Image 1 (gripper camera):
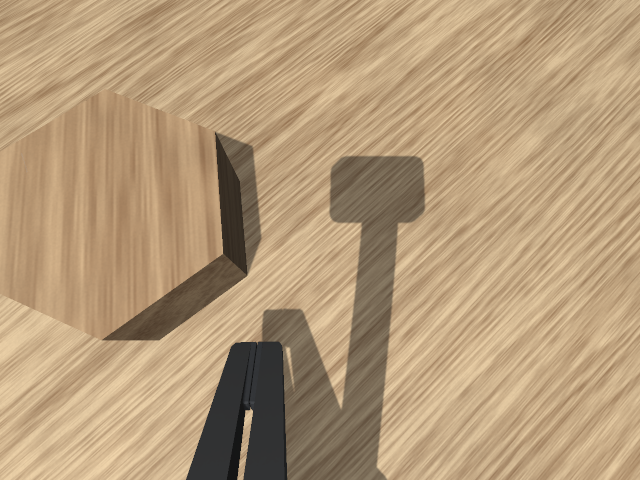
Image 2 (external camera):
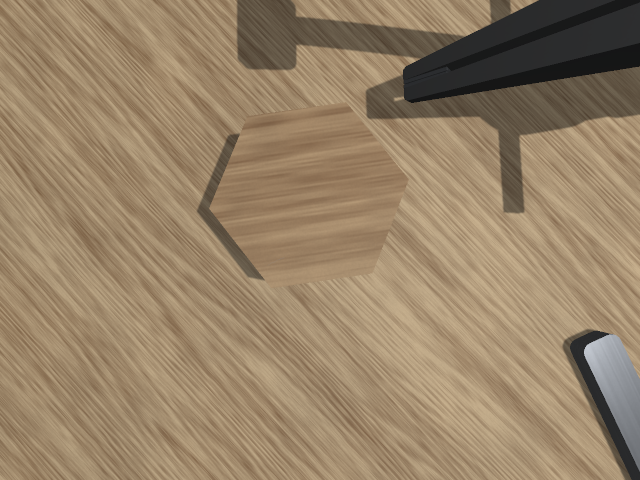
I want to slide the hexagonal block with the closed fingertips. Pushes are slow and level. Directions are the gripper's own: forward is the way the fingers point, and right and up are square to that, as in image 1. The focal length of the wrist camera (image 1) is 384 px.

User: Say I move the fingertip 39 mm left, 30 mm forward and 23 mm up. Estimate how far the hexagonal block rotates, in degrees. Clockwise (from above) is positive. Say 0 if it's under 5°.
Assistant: 0

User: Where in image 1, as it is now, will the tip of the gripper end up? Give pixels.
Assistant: (141, 230)

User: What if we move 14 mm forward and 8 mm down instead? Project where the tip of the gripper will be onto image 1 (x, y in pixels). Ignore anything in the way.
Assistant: (264, 326)

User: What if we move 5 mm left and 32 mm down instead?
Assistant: (255, 401)

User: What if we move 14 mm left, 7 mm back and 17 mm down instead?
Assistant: (217, 398)

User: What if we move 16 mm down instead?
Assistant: (263, 374)

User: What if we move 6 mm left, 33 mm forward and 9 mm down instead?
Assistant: (254, 290)
